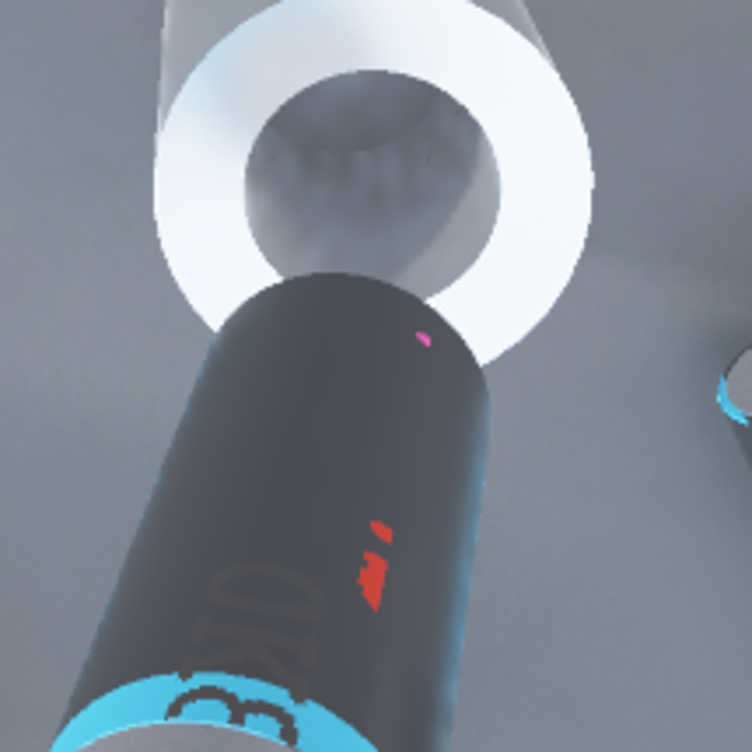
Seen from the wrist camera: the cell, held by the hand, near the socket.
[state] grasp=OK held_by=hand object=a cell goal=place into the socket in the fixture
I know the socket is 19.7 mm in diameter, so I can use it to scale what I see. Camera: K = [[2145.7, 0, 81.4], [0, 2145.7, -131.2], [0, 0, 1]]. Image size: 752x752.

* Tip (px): (344, 402)
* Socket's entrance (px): (371, 192)
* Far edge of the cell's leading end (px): (366, 530)
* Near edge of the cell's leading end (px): (321, 270)
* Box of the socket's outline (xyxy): [243, 71, 500, 310]
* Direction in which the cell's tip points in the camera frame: [0.24, -0.27, 0.93]
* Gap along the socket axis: 30.5 mm
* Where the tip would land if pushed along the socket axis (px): (319, 217)

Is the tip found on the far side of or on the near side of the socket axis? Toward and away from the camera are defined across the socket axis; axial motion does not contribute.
Far side

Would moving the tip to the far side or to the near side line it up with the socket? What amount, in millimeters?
Near side, 1.4 mm

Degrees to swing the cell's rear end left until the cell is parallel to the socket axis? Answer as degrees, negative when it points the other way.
-11

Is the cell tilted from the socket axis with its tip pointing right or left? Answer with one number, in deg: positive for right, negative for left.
11

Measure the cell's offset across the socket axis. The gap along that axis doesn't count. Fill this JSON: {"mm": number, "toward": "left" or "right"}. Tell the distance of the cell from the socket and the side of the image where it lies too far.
{"mm": 4.2, "toward": "left"}

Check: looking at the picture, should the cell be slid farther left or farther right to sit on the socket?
Farther right

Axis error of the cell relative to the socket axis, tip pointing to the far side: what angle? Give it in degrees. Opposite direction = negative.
-1

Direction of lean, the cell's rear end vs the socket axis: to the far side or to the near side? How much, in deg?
Far side, 1 degree
